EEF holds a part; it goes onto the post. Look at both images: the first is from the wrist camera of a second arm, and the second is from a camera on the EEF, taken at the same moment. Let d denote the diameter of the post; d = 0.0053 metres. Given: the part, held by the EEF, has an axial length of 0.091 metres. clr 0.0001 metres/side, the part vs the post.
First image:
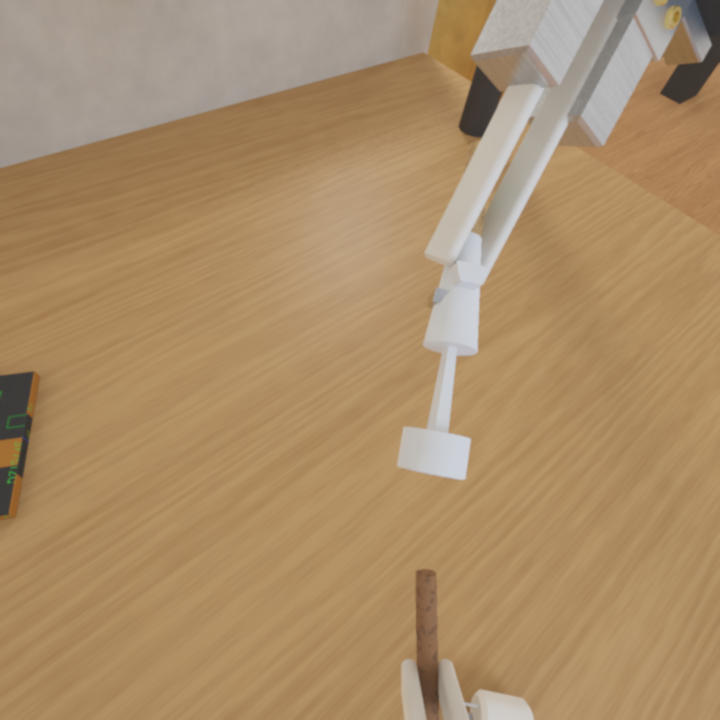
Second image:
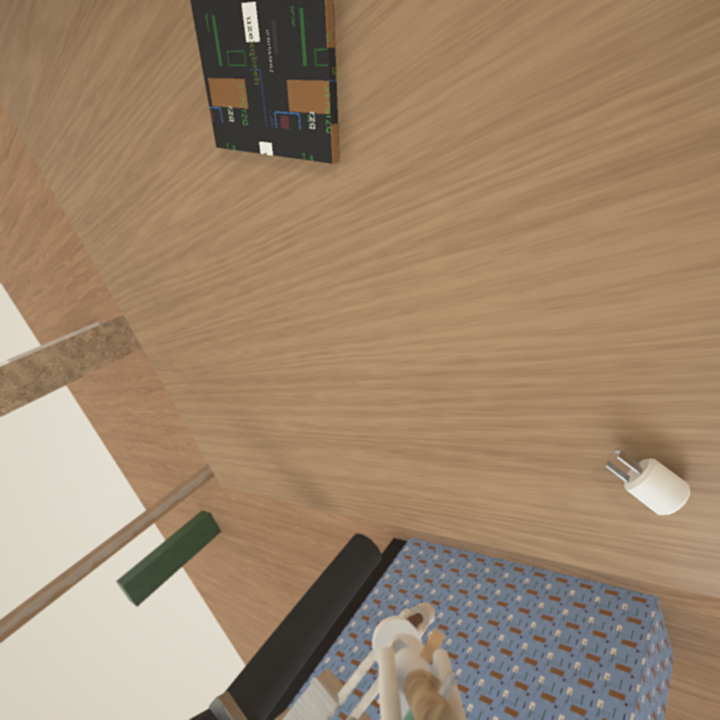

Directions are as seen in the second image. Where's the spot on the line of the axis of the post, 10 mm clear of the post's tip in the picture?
[404, 628]
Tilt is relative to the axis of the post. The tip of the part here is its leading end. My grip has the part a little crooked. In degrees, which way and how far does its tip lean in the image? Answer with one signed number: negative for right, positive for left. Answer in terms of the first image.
10°
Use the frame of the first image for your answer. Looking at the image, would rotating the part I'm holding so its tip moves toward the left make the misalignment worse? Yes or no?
Yes
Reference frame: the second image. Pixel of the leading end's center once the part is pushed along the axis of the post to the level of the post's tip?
[403, 635]
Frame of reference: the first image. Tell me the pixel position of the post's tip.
[425, 573]
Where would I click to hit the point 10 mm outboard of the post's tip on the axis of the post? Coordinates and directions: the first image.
[425, 532]
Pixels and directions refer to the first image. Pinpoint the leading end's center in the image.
[430, 473]
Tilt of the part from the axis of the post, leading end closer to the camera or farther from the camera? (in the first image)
Closer
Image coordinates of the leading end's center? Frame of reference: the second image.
[395, 642]
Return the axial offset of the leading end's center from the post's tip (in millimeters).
25
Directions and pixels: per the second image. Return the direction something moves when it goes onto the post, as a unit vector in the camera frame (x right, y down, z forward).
[0.20, 0.44, 0.88]
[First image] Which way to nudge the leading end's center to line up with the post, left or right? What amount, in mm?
2 mm left
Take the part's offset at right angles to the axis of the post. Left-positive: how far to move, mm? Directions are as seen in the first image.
2 mm
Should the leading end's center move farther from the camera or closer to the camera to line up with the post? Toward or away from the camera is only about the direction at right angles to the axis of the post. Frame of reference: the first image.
Farther
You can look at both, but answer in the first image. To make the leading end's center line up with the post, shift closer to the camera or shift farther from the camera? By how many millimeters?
3 mm farther
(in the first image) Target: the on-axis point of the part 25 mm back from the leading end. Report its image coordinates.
[445, 374]
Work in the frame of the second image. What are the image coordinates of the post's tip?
[406, 626]
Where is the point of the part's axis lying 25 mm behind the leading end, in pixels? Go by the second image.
[402, 656]
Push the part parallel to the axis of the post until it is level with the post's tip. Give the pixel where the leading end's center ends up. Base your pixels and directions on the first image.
[432, 578]
